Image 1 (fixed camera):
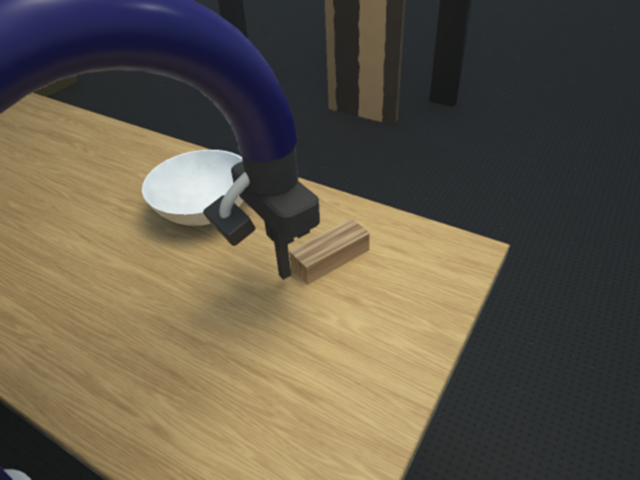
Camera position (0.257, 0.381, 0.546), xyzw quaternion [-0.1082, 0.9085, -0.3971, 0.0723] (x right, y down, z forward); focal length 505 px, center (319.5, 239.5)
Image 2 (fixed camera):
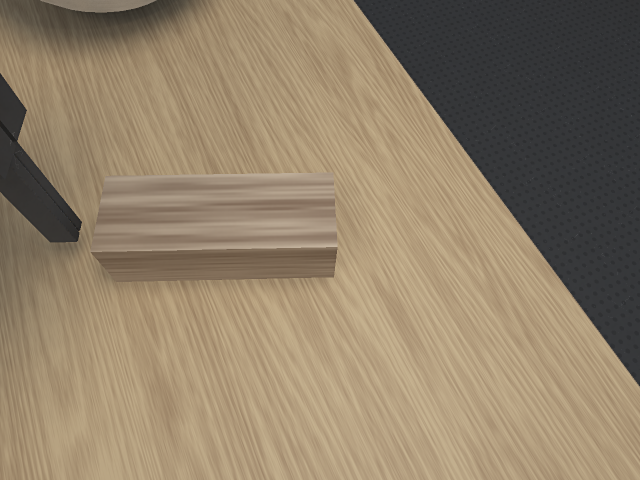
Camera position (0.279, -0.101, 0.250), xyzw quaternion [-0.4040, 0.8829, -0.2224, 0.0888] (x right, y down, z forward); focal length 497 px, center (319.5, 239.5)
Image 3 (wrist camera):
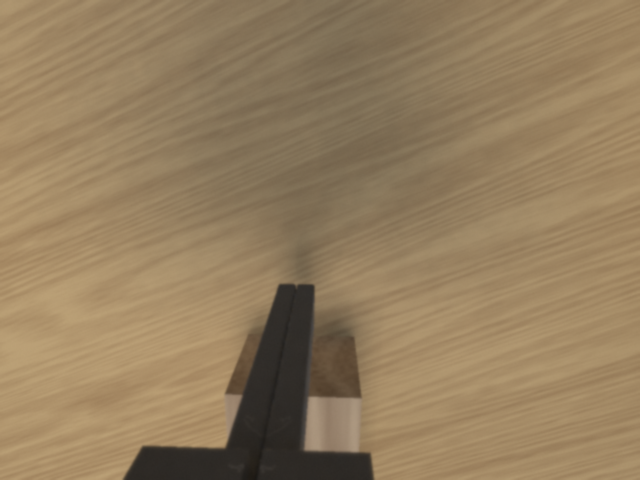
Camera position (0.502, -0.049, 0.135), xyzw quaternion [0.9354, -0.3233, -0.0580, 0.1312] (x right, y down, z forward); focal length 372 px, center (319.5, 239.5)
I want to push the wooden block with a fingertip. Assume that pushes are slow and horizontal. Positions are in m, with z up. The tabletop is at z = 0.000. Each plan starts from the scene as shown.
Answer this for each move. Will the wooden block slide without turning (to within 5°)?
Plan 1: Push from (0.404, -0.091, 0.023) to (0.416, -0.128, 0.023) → No.
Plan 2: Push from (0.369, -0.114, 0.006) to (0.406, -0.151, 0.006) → Yes.
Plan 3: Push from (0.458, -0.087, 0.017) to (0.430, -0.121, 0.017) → Yes.
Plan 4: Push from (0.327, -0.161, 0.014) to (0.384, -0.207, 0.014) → No.
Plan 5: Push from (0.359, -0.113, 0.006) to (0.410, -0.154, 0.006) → Yes.
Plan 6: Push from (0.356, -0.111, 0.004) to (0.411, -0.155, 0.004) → Yes.
